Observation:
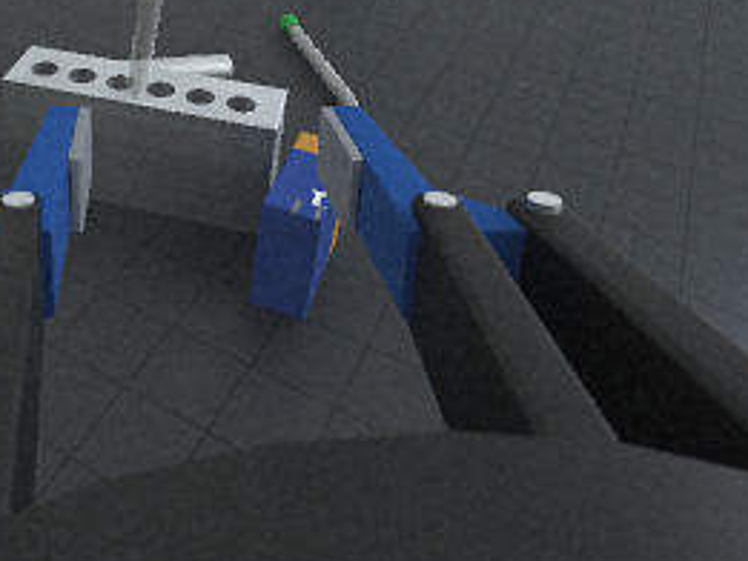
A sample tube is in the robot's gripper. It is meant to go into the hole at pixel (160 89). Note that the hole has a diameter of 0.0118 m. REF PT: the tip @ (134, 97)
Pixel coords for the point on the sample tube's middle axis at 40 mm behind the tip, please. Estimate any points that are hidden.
(149, 6)
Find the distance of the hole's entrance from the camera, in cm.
33.4 cm
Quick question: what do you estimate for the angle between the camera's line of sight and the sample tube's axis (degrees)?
57.4 degrees
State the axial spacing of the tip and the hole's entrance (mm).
0.3 mm
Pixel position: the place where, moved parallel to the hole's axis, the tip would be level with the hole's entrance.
(134, 97)
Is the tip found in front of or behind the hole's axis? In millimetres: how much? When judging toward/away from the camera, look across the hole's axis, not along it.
In front, 6.8 mm
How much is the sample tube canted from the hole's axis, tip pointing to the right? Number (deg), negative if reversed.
-6.4
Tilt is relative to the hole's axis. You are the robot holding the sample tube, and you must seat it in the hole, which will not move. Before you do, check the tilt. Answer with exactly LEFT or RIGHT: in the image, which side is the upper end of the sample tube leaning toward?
RIGHT
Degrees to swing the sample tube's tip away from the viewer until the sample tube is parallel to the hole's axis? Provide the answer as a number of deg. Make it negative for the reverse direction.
-0.3
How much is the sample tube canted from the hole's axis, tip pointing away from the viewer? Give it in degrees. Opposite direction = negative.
+0.3
